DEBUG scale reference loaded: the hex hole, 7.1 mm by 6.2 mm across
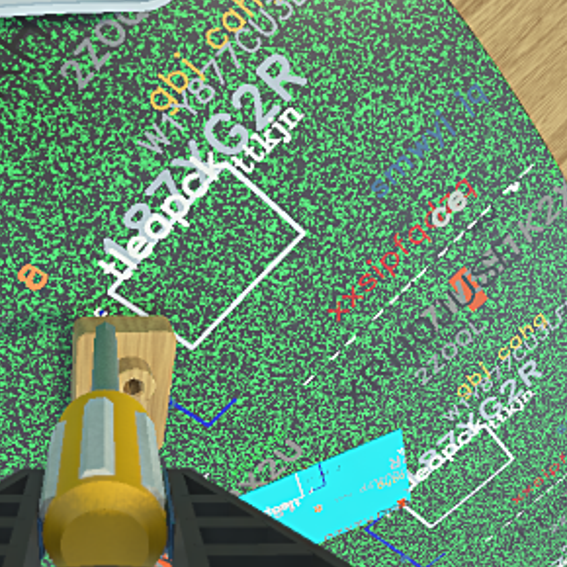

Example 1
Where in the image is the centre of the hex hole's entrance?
[133, 388]
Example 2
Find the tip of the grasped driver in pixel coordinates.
[105, 331]
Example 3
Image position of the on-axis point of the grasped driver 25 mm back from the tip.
[105, 356]
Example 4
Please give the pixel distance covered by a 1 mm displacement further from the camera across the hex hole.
2.4
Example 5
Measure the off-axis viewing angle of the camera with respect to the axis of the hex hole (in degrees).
36
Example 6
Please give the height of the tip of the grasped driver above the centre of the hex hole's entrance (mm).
3
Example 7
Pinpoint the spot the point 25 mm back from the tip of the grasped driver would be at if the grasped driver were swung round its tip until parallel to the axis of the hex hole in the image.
[117, 376]
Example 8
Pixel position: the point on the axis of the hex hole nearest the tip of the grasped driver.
[134, 393]
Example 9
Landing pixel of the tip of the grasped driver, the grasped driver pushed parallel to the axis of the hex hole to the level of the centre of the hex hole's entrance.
[104, 327]
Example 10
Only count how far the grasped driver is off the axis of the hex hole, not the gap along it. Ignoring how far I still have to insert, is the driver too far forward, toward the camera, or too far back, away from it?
It's too far forward.
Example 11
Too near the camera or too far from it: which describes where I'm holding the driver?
Too near the camera.
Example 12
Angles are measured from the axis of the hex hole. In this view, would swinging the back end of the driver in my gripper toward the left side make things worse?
Yes
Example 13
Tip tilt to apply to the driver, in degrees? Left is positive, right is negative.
+4°
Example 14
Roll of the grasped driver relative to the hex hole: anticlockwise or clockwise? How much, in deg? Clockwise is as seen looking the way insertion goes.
Unclear from this view: probably between 8° clockwise and 20° anticlockwise. I'd look again from closer, or from another side.
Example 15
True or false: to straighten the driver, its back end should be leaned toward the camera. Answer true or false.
false
